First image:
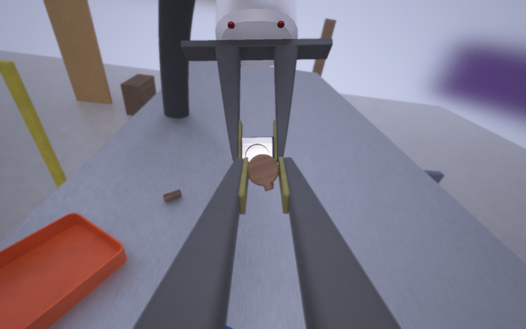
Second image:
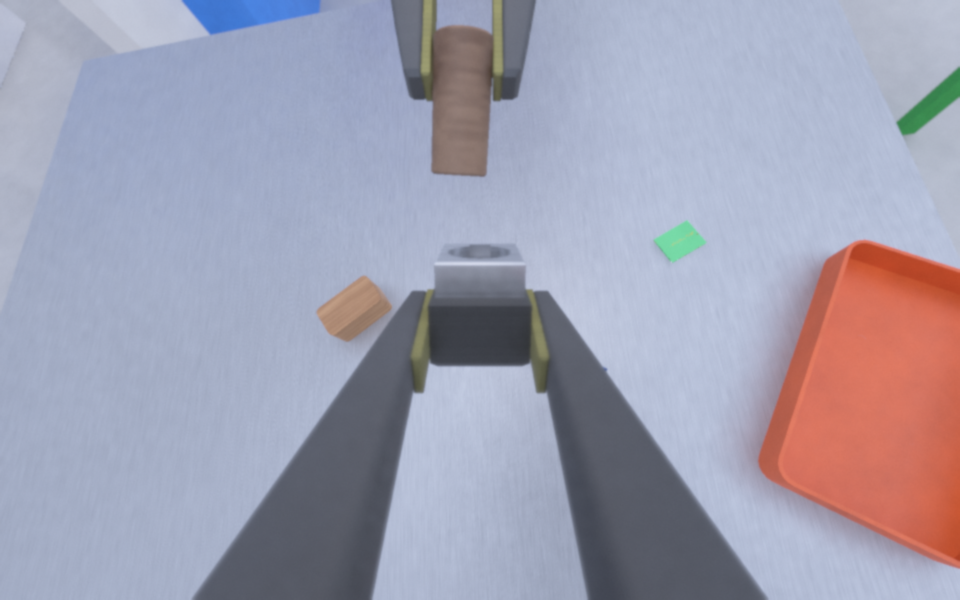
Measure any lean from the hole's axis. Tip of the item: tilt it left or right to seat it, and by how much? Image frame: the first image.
Left by 3°
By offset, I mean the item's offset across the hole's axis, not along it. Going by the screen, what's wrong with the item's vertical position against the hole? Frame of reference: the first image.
It's low
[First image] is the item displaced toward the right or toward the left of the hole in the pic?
toward the right
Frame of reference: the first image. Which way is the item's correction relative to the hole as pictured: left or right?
Left
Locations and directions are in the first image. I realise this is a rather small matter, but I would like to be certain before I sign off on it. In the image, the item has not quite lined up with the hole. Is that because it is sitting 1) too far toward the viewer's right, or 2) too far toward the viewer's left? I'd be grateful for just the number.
1
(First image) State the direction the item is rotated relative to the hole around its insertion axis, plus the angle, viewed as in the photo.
counterclockwise, 17°
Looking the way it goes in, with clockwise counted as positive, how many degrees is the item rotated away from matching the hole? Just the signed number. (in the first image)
-17
